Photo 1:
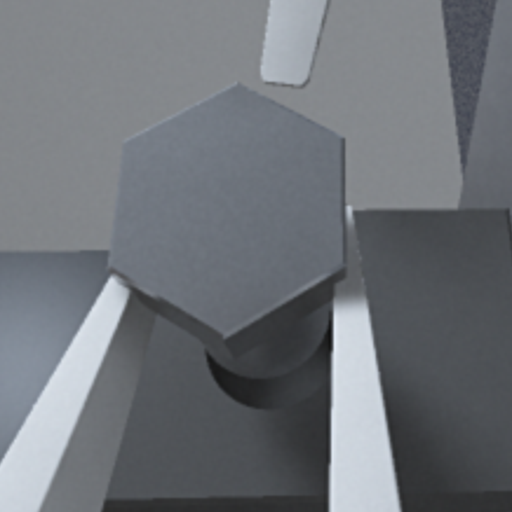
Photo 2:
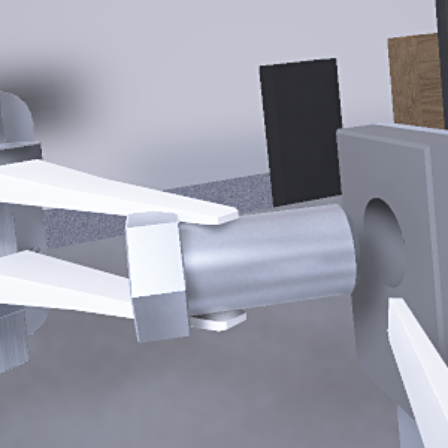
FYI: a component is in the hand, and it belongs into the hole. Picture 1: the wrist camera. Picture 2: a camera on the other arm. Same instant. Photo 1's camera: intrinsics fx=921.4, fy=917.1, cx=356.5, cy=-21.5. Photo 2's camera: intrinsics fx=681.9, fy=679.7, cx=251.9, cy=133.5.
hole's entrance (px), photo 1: (272, 339)
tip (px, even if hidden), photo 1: (264, 309)
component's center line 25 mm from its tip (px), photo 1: (253, 272)
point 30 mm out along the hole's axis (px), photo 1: (263, 277)
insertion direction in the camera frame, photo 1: [-0.02, 0.65, 0.76]
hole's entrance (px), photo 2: (383, 242)
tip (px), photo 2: (349, 247)
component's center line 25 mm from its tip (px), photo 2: (261, 259)
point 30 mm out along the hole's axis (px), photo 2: (284, 261)
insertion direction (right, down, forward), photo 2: [0.95, -0.13, 0.27]
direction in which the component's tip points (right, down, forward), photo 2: [0.98, -0.11, 0.14]
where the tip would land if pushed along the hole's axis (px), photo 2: (385, 240)
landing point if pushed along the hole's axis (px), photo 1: (267, 331)

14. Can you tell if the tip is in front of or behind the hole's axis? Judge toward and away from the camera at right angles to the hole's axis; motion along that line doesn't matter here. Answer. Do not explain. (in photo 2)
in front

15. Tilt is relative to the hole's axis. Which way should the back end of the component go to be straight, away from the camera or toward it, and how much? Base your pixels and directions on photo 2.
Toward the camera, 7 degrees.

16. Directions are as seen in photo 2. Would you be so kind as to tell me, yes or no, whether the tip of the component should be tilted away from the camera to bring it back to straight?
Yes
